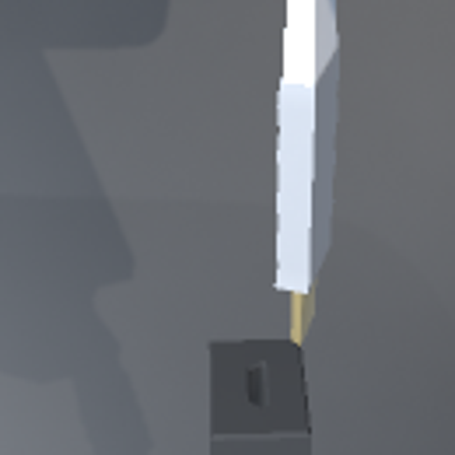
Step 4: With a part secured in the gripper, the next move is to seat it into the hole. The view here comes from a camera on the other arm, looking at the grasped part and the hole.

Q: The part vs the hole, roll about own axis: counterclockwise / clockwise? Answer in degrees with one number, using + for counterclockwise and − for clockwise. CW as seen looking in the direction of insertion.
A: -20

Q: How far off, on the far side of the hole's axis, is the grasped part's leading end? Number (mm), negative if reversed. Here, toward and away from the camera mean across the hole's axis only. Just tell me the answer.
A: 9
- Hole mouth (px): (257,384)
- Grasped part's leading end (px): (302,328)
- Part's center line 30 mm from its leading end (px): (309,98)
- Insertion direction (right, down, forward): [0.00, 0.81, 0.58]
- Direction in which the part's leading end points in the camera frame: [0.00, 0.81, 0.58]

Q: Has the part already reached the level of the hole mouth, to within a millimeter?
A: Yes
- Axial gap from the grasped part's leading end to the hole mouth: 0 mm
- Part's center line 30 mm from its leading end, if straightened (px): (309,98)
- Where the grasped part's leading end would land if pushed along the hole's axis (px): (302,331)
